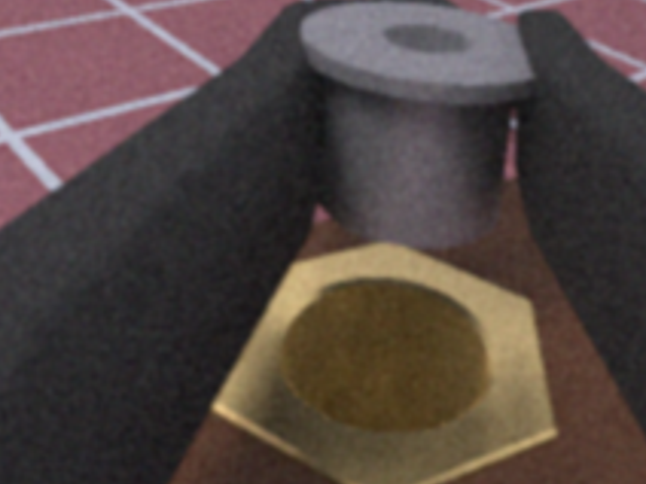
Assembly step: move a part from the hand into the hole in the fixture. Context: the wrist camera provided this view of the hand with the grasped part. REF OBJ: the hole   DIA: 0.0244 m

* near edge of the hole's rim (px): [376, 426]
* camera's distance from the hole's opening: 12.2 cm
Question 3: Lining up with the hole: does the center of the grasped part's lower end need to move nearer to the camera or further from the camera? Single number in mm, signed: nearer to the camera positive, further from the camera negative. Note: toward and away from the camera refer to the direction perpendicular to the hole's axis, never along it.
7.2
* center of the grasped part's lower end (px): [408, 200]
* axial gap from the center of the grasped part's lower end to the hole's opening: 14.9 mm
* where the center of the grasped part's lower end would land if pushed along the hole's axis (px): [395, 307]
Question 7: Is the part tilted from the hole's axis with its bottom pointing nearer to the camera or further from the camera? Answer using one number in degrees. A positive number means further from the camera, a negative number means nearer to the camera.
-5
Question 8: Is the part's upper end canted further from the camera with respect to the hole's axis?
yes
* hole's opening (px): [386, 346]
